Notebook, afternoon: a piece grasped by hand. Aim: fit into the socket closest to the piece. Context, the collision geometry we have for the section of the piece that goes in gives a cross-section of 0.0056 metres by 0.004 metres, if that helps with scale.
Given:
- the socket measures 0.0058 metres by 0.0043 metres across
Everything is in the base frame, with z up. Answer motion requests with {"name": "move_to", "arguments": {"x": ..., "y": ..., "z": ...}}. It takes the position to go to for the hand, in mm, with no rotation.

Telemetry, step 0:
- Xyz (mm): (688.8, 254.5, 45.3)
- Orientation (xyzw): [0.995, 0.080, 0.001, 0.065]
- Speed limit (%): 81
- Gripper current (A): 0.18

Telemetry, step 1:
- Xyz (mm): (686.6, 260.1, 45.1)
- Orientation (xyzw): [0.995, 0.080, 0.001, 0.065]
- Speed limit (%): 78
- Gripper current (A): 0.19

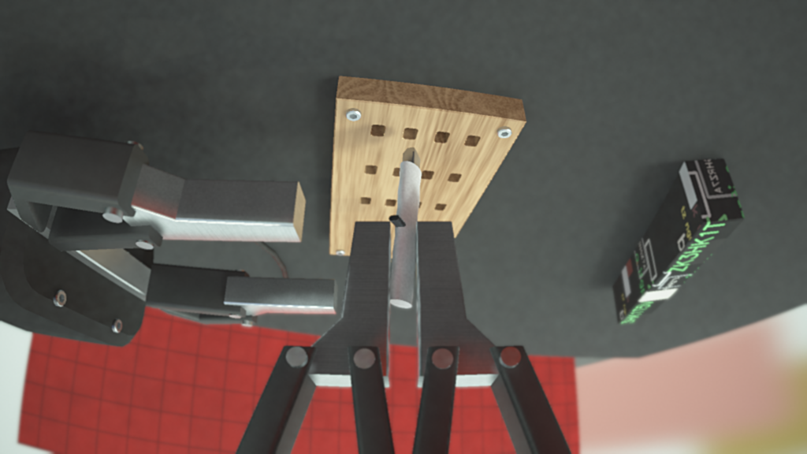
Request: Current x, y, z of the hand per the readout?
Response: (686.6, 260.1, 45.1)

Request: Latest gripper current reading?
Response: 0.19 A

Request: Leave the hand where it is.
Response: {"name": "move_to", "arguments": {"x": 686.6, "y": 260.1, "z": 45.1}}

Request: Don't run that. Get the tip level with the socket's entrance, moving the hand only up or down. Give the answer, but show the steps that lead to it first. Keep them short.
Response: Now at (686.6, 260.1, 45.1)
Move by (0.0, 0.0, -8.6)
x: 686.6 + 0.0 = 686.6
y: 260.1 + 0.0 = 260.1
z: 45.1 - 8.6 = 36.5
Answer: {"name": "move_to", "arguments": {"x": 686.6, "y": 260.1, "z": 36.5}}
